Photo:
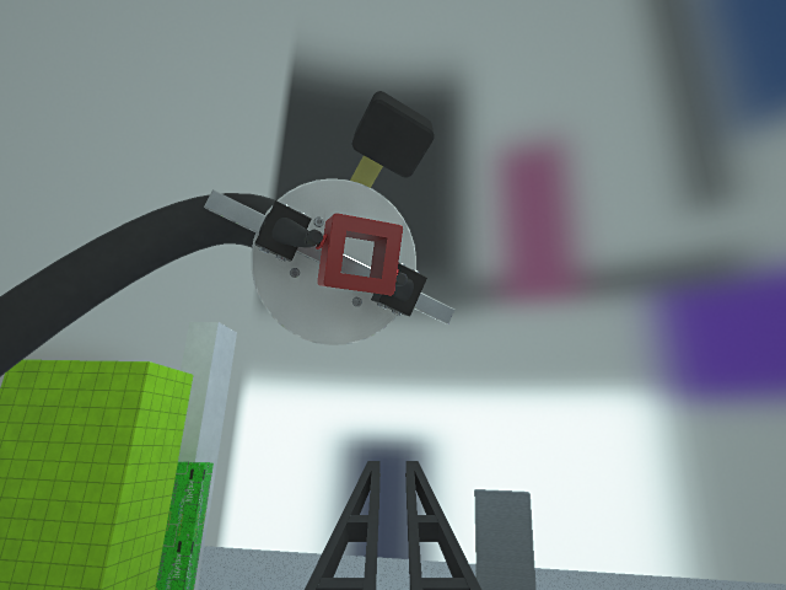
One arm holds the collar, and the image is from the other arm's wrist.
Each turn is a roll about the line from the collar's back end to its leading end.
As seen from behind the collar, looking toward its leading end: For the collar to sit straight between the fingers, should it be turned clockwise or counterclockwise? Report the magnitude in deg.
17° counterclockwise

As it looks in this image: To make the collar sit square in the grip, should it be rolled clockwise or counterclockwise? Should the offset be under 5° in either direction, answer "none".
clockwise
